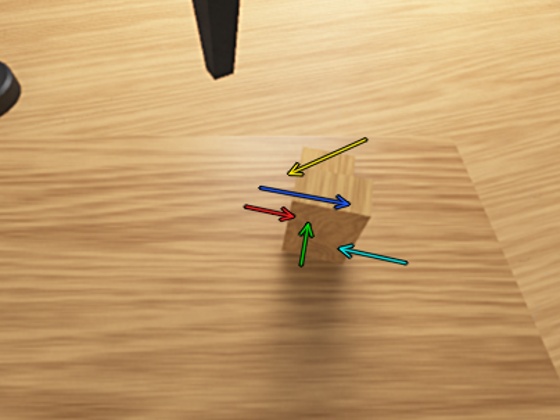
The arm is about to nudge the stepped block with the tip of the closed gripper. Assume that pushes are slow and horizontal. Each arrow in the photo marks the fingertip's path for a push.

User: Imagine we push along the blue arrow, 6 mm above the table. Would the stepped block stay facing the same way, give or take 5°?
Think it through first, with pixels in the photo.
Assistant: The push goes from [260, 187] to [347, 204].
In the photo, it goes mostly right.
The center of mass is at [322, 209]. Projected to the push's height, it's at [317, 224].
The push's line passes above the center of mass.
Pushing right, above the center of mass, turns it clockwise.
Answer: No
